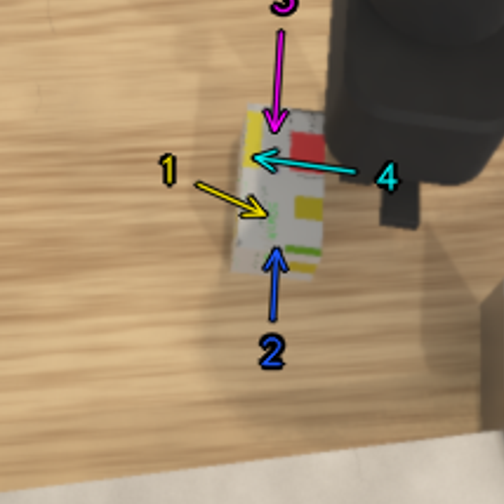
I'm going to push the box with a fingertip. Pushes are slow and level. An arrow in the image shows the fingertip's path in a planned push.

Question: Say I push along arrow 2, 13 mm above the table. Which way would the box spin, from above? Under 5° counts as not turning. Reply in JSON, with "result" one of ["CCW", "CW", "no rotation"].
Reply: {"result": "no rotation"}
